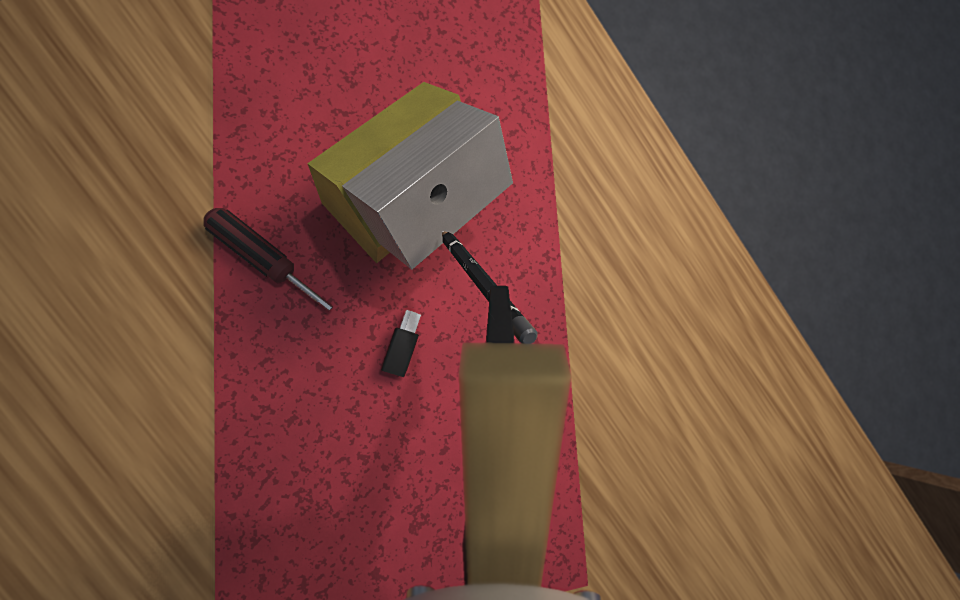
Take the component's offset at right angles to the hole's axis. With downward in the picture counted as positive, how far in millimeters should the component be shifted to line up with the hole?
-16.5 mm
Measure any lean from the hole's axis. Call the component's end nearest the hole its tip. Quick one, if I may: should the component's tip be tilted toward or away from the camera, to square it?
Toward
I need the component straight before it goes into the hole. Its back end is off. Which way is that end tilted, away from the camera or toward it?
Toward the camera.
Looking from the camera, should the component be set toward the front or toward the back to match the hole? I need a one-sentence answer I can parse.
It should be set toward the front.
